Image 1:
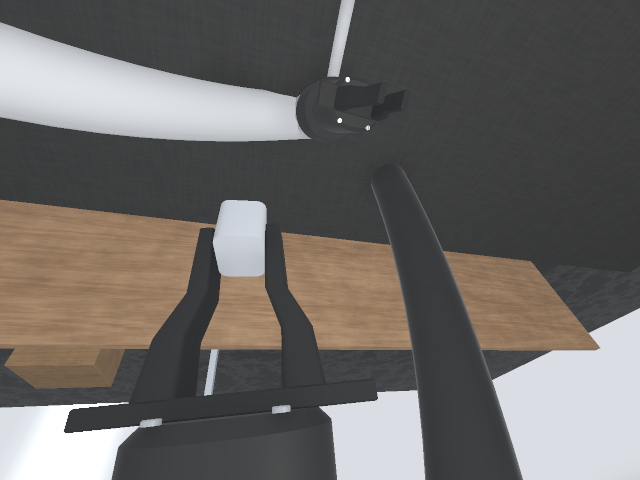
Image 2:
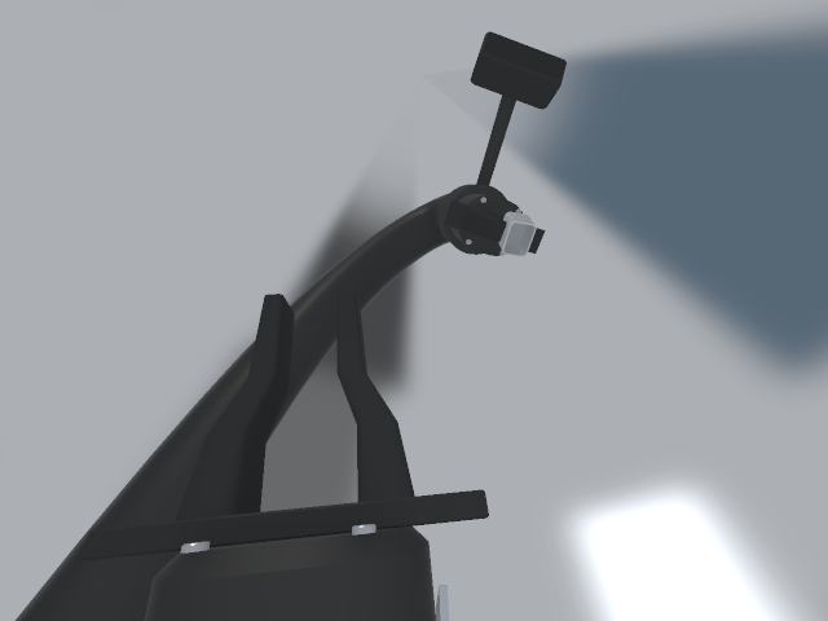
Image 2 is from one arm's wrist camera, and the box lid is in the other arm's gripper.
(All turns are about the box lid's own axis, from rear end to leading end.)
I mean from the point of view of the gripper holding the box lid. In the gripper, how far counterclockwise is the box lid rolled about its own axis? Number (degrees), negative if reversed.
-8
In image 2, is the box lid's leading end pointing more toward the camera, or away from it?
Toward
